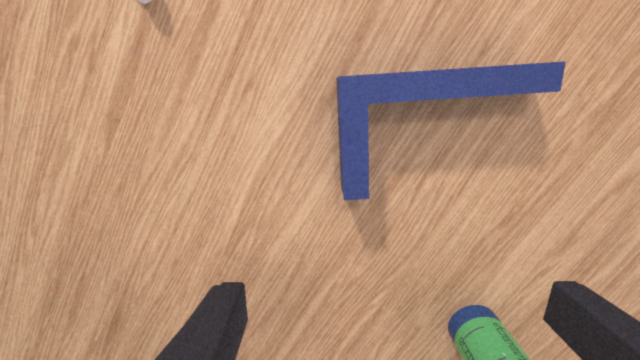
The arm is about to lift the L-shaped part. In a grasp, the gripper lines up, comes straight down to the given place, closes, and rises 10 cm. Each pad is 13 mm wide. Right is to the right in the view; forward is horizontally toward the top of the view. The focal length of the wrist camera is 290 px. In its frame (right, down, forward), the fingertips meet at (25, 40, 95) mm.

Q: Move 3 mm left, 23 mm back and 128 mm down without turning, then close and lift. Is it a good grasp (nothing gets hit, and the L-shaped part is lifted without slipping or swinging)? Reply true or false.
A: false

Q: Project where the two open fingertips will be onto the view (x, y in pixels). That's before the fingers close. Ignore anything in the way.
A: (285, 210) and (412, 210)

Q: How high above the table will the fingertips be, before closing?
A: 16 mm

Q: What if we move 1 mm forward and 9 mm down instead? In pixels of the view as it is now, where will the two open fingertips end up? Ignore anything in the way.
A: (252, 280) and (528, 280)

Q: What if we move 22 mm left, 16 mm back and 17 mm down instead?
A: (205, 305) and (450, 304)
